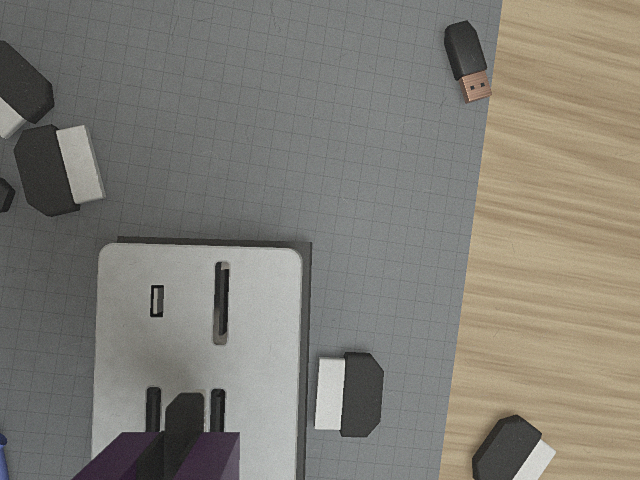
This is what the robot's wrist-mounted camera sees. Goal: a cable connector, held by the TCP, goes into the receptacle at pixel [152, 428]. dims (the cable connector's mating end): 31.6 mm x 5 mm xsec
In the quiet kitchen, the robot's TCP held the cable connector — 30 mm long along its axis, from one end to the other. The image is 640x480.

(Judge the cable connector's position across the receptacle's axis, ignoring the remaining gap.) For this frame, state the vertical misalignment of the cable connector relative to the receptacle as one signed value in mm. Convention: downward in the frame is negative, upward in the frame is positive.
+4.4 mm

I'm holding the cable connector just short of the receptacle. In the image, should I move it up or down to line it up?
down

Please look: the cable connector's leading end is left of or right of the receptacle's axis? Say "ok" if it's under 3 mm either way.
Right

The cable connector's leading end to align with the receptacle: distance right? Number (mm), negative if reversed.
-22.0

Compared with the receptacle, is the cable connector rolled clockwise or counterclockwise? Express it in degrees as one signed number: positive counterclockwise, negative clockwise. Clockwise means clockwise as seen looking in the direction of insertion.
+1

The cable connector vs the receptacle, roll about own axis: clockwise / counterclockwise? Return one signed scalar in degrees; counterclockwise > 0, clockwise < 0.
+1

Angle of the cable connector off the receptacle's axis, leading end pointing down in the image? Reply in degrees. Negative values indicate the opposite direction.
0

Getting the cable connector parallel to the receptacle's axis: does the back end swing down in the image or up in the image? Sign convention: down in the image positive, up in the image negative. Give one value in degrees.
0

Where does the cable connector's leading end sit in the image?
[199, 434]

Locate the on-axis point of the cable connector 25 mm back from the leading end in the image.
[178, 467]

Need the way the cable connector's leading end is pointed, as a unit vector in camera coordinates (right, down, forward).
[-0.01, 0.01, 1.00]

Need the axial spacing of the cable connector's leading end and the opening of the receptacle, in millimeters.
16.7 mm

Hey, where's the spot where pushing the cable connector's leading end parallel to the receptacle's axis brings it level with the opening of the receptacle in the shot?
[210, 417]

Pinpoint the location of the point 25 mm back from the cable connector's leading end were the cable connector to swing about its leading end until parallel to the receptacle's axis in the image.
[178, 467]

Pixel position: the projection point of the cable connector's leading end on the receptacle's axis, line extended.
[136, 447]
